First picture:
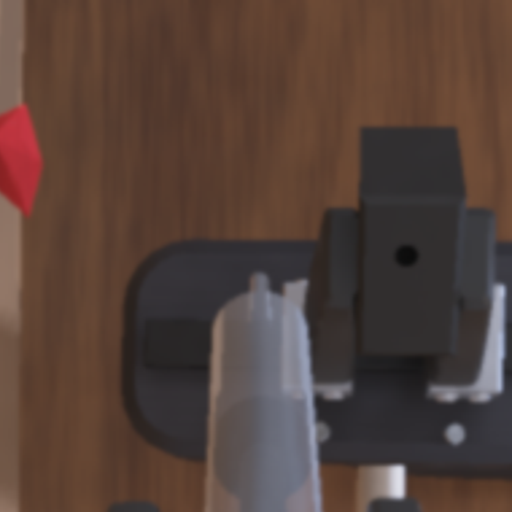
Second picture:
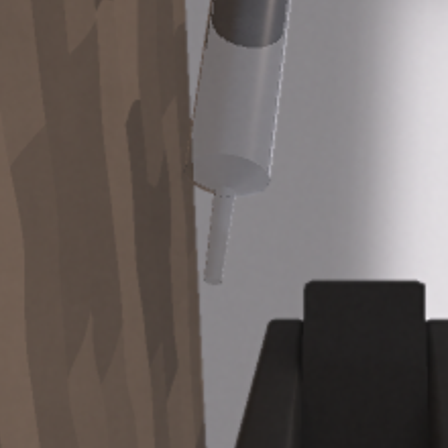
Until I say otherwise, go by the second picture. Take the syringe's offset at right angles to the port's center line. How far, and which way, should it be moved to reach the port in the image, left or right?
23.8 mm right
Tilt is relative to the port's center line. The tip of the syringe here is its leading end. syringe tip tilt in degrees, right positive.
-4
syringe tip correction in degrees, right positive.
4
